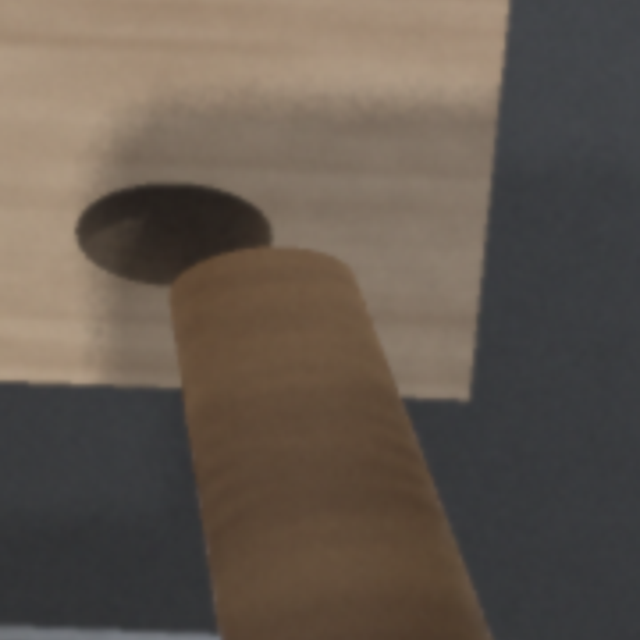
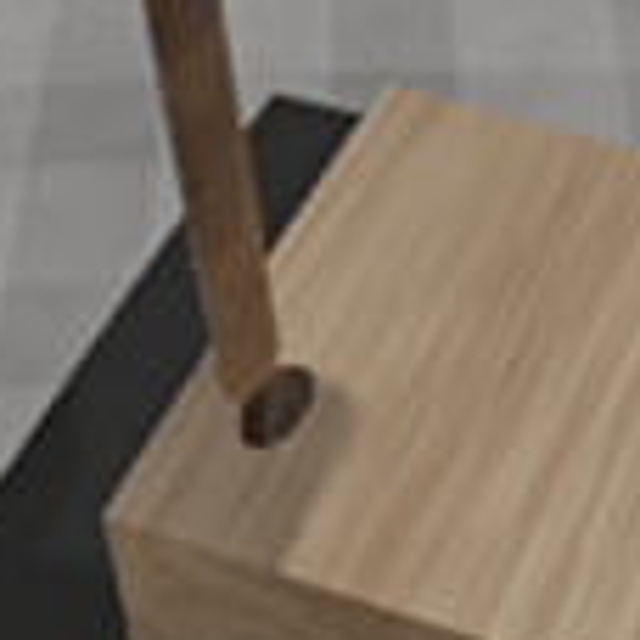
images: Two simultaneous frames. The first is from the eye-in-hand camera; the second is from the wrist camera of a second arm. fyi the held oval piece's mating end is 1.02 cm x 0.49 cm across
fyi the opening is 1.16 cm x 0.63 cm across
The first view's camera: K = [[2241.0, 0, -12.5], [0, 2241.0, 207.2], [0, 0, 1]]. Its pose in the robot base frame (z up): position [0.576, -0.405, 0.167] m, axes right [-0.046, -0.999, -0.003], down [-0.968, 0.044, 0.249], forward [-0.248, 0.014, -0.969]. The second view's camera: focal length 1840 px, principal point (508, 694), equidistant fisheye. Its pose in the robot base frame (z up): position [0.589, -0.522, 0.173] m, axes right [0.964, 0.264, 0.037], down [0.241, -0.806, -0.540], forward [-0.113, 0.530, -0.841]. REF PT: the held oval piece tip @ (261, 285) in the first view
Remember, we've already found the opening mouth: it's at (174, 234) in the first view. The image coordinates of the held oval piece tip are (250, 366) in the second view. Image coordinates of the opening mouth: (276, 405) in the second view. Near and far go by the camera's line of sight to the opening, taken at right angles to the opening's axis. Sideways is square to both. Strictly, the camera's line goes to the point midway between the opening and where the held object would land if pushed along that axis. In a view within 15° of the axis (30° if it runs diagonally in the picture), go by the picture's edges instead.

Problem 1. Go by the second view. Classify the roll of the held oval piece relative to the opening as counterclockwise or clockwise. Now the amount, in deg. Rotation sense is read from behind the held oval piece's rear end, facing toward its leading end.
Counterclockwise, 9°
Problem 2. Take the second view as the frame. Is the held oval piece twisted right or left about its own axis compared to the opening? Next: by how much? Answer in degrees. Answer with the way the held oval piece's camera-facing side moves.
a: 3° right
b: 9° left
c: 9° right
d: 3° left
c
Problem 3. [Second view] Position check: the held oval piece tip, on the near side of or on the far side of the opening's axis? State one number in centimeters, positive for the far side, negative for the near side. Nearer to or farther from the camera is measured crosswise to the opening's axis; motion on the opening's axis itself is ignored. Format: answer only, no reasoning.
-0.34
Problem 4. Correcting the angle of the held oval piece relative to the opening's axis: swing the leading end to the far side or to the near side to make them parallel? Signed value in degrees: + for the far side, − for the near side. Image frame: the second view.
3
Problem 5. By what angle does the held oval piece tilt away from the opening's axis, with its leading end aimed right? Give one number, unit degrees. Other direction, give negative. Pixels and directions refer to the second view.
4
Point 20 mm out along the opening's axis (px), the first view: (205, 339)
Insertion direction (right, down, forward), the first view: [0.00, -0.25, 0.97]
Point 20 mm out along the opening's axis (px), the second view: (263, 255)
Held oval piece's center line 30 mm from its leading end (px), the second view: (200, 102)
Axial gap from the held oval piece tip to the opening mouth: 0.96 cm
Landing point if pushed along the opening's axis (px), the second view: (258, 434)
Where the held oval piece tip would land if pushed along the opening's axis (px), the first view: (242, 239)
